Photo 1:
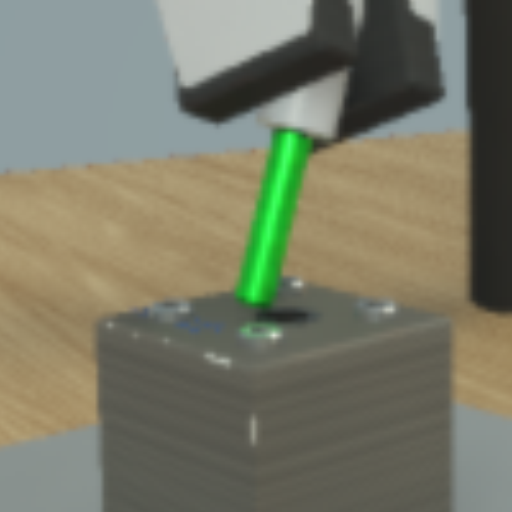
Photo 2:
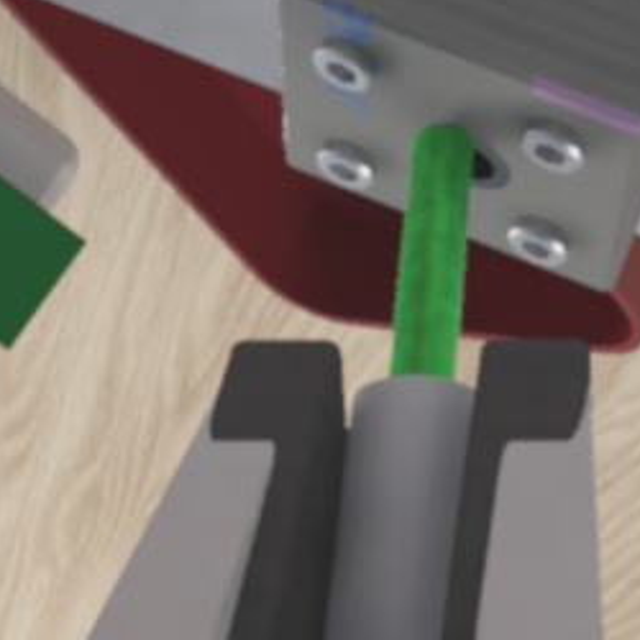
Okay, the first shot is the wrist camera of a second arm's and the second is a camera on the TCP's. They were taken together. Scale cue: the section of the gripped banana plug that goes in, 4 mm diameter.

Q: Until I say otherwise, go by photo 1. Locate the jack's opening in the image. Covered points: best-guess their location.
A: (287, 316)
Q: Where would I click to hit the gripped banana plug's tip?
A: (252, 306)
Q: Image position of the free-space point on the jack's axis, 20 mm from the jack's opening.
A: (283, 114)
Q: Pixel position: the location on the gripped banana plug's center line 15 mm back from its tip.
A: (287, 159)
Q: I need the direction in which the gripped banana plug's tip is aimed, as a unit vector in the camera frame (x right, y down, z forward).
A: [-0.23, 0.97, -0.09]
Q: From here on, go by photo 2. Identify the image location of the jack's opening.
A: (464, 159)
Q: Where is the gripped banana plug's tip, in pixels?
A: (444, 133)
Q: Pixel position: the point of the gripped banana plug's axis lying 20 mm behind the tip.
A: (416, 437)
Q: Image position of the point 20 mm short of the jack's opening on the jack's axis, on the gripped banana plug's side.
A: (330, 436)
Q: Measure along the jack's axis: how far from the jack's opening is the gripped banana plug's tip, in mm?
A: 0.6 mm
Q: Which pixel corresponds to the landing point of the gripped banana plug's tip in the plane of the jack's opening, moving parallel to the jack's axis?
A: (448, 125)
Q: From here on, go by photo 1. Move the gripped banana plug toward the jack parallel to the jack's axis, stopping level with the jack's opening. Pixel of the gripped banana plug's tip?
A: (252, 312)
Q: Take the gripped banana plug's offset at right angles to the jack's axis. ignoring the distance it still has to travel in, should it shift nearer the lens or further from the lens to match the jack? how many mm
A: nearer the lens, 1.9 mm
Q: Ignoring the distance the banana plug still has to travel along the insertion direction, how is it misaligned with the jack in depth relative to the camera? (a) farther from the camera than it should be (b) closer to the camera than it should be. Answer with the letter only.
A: a
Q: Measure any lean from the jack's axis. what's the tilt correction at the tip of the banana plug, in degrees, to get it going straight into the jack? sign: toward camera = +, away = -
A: -14°
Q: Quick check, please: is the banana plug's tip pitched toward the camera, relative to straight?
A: Yes
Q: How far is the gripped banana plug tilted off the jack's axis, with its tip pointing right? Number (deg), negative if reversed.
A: -14
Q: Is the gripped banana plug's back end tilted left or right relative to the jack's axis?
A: Right
